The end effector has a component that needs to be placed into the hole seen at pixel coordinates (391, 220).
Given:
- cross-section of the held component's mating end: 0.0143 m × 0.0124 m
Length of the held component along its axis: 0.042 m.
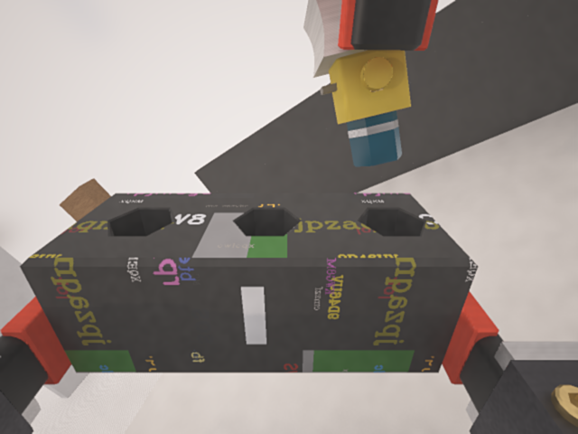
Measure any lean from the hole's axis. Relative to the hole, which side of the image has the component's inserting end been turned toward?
Right
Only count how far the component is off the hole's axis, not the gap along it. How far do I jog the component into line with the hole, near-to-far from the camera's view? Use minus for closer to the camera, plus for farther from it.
-18 mm
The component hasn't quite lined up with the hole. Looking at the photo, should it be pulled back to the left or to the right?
It should be pulled back to the right.
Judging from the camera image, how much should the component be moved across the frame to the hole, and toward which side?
6 mm toward the right
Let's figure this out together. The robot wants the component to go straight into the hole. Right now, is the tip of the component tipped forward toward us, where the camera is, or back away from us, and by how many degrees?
Forward toward us, 7 degrees.
